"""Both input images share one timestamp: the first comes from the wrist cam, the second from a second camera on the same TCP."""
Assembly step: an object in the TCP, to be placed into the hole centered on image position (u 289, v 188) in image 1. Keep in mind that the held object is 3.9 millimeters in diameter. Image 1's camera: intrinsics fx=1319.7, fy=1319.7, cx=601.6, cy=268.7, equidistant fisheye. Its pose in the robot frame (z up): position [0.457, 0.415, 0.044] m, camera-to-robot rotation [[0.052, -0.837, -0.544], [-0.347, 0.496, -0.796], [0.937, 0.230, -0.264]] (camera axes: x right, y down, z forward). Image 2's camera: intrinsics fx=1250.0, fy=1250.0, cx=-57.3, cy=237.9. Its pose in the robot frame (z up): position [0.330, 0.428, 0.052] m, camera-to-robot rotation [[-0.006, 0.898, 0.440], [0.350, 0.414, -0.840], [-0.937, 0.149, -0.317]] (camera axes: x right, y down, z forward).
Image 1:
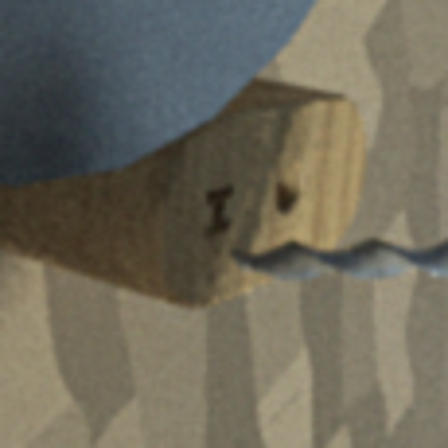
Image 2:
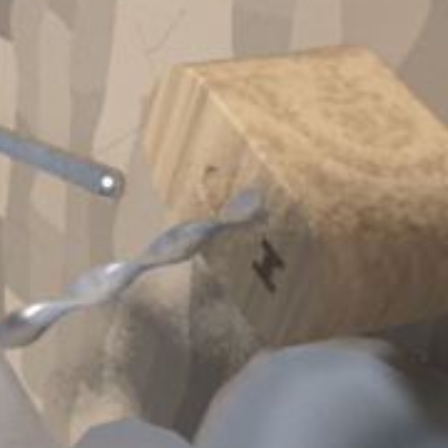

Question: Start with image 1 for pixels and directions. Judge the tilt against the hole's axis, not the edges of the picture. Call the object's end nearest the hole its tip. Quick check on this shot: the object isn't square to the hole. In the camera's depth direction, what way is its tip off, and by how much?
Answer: Away from the camera, 13°

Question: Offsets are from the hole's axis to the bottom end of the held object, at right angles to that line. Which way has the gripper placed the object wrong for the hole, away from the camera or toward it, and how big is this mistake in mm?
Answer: Toward the camera, 6.7 mm.

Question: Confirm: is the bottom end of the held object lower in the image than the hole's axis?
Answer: Yes

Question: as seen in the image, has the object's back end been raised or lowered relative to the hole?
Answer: it's been raised.

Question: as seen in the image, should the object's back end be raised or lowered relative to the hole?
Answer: it should be lowered.
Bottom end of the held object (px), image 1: (243, 261)
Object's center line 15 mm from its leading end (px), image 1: (361, 258)
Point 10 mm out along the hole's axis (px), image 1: (373, 209)
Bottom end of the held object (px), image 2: (258, 202)
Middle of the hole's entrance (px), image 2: (211, 188)
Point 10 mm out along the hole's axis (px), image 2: (135, 200)
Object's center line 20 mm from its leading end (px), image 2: (102, 285)
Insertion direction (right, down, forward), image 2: [0.94, -0.15, 0.32]
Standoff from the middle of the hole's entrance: 0.7 mm
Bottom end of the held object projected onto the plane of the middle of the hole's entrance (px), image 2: (264, 201)
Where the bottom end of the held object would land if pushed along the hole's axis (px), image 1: (238, 259)

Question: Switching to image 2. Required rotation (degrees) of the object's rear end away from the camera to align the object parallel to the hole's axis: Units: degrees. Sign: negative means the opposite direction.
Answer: -6

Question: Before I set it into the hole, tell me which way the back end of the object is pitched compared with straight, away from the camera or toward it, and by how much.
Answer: Away from the camera by 6°
